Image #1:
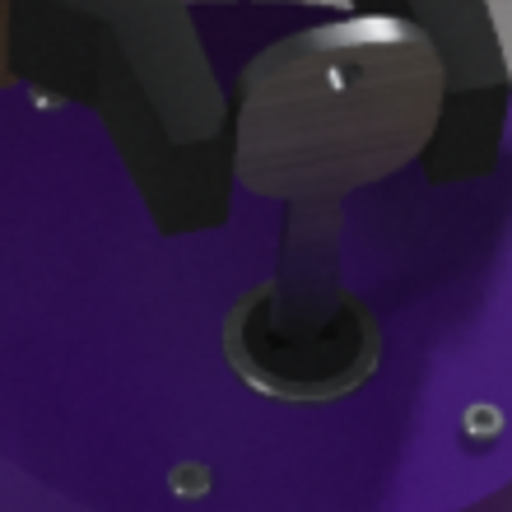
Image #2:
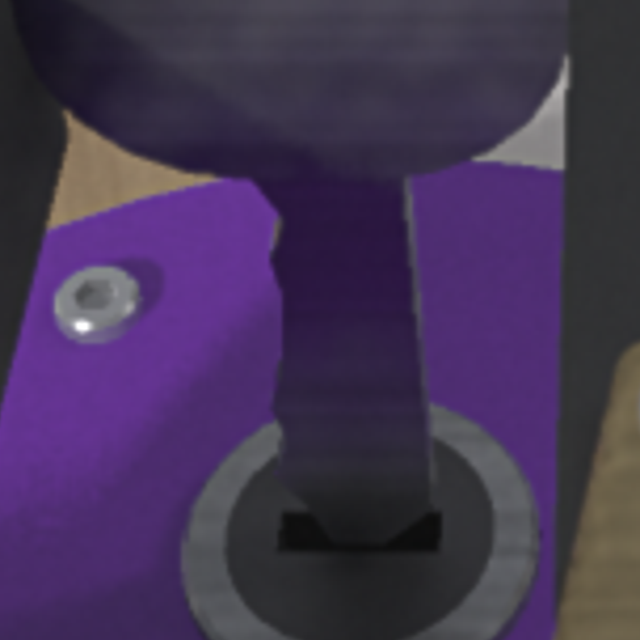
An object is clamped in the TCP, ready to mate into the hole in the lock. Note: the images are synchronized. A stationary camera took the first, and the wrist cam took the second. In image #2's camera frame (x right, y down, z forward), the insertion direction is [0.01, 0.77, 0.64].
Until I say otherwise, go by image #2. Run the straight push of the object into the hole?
Yes. It's lined up and straight, so push it straight in.
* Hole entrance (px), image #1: (302, 335)
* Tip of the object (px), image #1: (302, 335)
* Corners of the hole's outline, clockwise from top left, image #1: (264, 333), (333, 320), (340, 337), (271, 351)
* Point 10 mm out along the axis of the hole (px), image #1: (310, 280)
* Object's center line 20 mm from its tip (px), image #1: (318, 222)
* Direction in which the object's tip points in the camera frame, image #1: [0.02, 0.58, 0.82]
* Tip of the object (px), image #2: (360, 527)
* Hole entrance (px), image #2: (360, 531)
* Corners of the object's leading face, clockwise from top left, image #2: (339, 509), (385, 509), (381, 545), (335, 545)
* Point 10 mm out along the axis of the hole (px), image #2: (344, 405)
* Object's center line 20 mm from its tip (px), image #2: (328, 261)
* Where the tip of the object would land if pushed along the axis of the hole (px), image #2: (360, 529)
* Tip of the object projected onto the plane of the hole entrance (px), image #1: (302, 336)
